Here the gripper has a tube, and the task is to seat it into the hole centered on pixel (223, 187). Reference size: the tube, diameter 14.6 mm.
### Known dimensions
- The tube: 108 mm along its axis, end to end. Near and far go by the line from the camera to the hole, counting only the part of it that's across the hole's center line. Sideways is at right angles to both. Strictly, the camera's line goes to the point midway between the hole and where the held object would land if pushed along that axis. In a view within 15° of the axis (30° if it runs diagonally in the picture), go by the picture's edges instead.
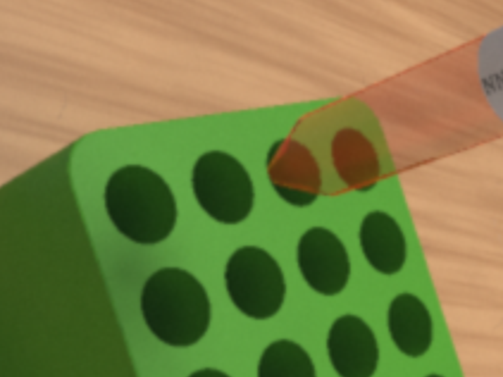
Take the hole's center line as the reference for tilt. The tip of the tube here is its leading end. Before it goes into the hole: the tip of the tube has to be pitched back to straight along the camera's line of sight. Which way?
Toward the lens
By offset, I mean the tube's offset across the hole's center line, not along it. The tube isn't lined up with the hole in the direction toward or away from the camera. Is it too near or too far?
Too near
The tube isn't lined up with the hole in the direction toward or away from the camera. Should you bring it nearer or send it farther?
Farther
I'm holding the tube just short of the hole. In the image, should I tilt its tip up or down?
Down
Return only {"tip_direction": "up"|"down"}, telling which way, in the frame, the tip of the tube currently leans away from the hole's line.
{"tip_direction": "up"}
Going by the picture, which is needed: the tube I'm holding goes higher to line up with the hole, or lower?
higher
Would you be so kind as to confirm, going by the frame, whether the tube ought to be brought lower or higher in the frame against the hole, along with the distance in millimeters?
Higher, 2 mm
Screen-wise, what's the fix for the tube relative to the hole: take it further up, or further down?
Take it further up on the screen.
